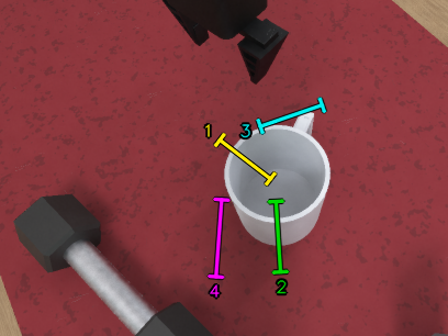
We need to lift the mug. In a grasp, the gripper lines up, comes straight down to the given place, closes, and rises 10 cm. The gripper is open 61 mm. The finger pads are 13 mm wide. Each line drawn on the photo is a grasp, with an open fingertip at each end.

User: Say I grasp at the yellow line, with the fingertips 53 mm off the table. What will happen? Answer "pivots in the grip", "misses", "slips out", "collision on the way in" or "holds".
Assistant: holds
